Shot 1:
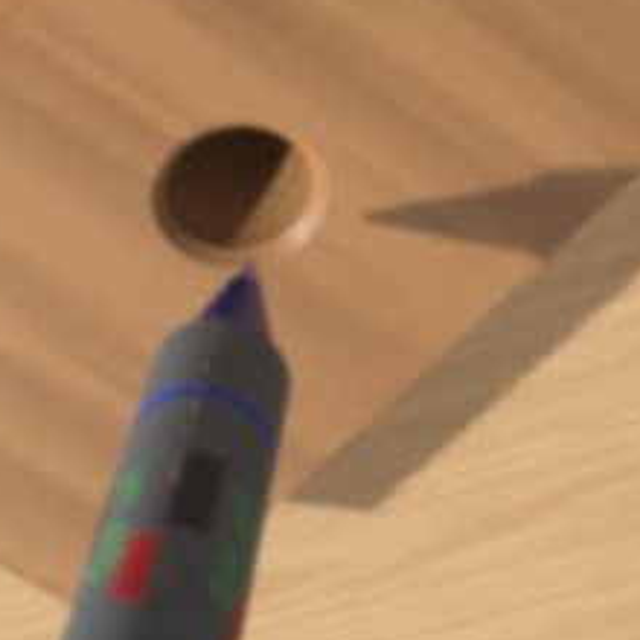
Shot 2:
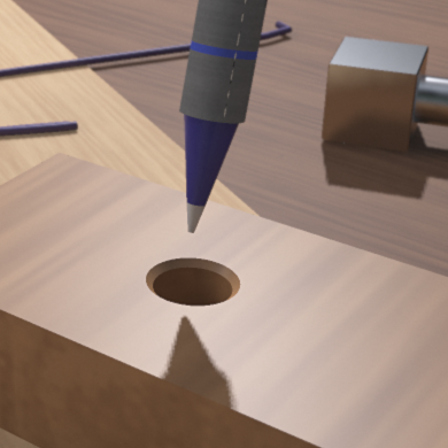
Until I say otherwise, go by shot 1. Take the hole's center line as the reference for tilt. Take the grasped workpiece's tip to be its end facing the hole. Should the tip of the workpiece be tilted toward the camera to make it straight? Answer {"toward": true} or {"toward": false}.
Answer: {"toward": true}

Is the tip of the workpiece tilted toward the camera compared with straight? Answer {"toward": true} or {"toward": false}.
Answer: {"toward": false}

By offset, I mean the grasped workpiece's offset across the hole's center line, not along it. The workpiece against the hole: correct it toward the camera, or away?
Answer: toward the camera

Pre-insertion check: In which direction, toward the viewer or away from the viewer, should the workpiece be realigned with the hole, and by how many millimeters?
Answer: Toward the viewer, 1 mm

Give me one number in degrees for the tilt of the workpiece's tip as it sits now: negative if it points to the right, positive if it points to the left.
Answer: -11°

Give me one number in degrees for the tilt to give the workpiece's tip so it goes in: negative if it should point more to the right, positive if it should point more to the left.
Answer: +11°
